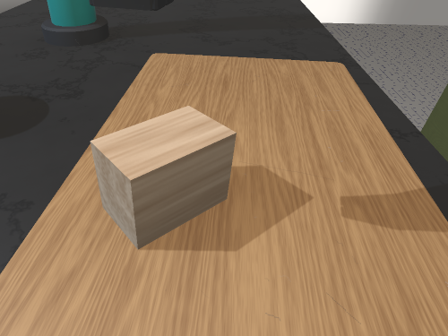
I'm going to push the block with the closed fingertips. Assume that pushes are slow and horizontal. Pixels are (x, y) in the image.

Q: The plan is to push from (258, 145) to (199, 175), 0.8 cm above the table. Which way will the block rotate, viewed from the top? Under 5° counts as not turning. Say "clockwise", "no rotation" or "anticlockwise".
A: no rotation
